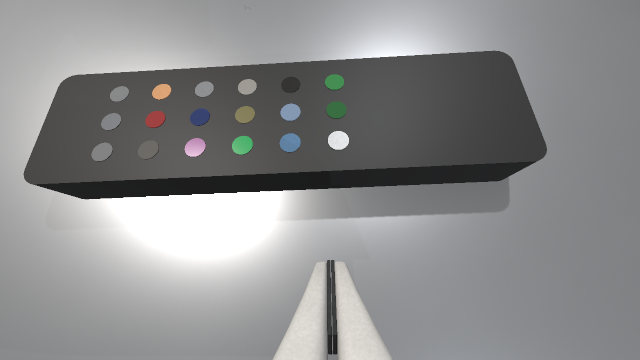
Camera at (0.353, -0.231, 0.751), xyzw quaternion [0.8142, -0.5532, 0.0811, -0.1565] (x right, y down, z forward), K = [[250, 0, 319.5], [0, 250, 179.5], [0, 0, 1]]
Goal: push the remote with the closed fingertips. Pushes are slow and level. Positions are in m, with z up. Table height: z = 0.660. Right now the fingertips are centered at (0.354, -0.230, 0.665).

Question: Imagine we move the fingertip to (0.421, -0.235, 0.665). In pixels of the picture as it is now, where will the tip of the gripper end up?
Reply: (402, 110)

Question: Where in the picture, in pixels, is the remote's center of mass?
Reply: (283, 127)

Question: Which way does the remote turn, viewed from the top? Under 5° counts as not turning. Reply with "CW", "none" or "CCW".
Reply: CCW

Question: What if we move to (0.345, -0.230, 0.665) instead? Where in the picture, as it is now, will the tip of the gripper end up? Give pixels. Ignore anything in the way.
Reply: (321, 295)

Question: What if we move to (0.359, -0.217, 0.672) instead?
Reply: (295, 235)
